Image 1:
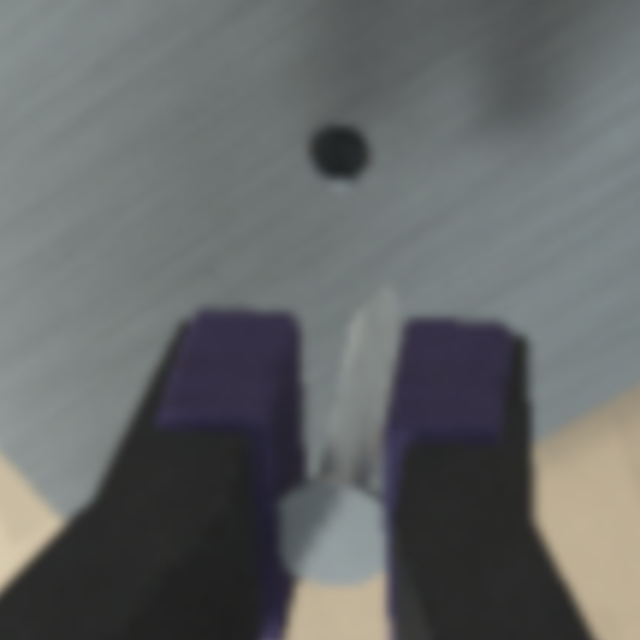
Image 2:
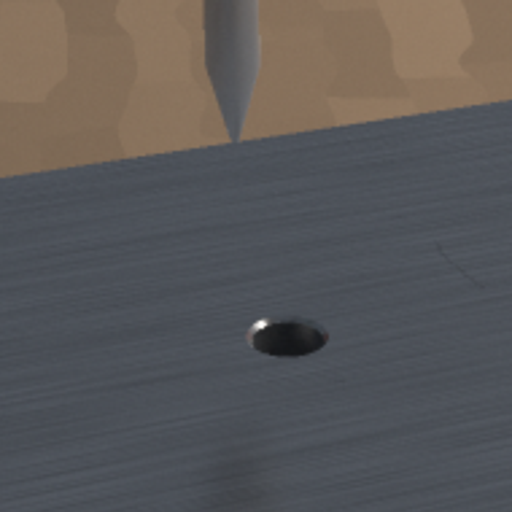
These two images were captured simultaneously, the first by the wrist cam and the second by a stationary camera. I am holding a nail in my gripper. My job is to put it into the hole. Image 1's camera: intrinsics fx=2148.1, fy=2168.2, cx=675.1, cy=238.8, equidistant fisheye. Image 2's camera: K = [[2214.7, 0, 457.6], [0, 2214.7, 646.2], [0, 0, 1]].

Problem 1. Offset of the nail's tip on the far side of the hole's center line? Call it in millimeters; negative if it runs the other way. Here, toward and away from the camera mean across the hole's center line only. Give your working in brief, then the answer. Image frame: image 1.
Image 1: leading end at (387,288), hole at (339,155)
Image 2: leading end at (234,141), hole at (287,336)
Let g be the gap along the axis, d the offset away from image 1's camera, and s the offset to the right in image 1
s ≈ 8.1 mm
In image 1 it looks 11.2 mm out along the axis: 0.46 g + 0.89 d - 0.03 s = 11.2
In image 2 it looks 17.5 mm out along the axis: 0.87 g + 0.43 d + 0.25 s = 17.5
Solving: g = 15.4 mm, d = 4.9 mm
Final answer: 4.9
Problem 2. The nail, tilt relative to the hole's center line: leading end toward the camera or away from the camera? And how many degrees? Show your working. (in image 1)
If it were straight, the nail would be seen about 31° from end-on
It's seen about 30° from end-on
Its rear end leans 31 - 30 = 1° toward the camera, so its leading end points away from the camera
Final answer: Away, 1°
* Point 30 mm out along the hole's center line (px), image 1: (297,301)
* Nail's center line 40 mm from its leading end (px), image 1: (335,526)
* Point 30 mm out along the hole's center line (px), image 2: (283,22)
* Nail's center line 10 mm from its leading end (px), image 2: (231,35)
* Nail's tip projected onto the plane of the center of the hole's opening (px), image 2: (238,292)
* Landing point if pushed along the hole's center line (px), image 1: (403,215)
